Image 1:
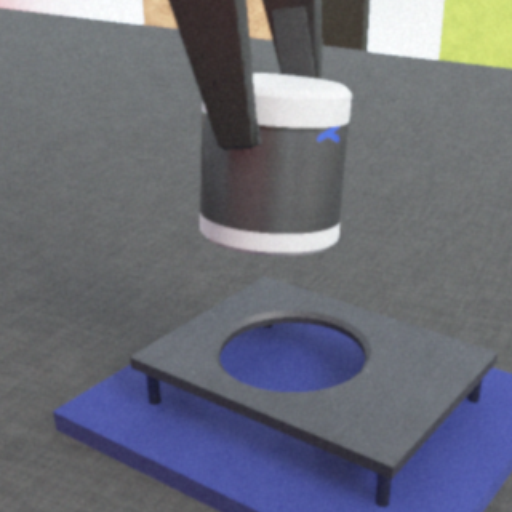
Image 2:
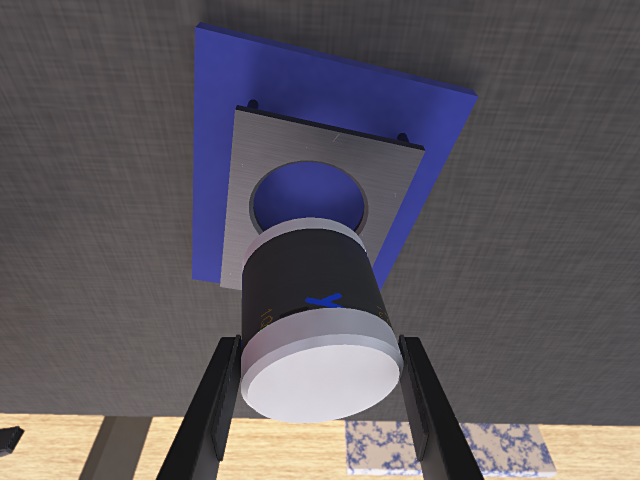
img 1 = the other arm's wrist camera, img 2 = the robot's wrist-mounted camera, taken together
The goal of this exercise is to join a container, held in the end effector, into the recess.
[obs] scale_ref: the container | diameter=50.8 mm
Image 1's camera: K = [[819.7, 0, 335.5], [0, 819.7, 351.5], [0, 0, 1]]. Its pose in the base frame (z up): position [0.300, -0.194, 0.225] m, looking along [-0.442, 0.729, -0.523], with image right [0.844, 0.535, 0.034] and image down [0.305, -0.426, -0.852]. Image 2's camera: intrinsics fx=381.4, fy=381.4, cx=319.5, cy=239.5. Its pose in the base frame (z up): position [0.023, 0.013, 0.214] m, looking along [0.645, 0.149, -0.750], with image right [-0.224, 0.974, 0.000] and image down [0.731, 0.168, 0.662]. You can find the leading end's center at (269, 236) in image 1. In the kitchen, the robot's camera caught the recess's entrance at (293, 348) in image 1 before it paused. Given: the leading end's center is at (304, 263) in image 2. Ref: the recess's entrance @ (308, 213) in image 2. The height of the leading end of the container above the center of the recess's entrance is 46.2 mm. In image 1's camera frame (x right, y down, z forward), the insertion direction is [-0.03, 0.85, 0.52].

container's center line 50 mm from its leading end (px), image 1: (277, 96)
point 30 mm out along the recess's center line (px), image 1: (293, 280)
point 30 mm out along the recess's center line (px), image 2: (307, 252)
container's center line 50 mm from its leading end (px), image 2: (322, 374)
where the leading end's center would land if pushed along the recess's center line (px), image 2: (307, 198)
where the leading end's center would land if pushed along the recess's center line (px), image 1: (270, 343)

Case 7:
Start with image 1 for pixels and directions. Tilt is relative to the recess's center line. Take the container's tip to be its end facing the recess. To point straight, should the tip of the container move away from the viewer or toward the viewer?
away

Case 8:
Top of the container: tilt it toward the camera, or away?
Toward

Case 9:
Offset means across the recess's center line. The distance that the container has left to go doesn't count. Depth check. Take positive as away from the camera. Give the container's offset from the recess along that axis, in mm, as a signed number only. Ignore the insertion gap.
+3.3

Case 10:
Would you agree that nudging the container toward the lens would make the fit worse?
No

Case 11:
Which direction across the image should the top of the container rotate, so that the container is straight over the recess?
Left

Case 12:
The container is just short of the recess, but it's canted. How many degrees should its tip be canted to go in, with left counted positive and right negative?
-3°
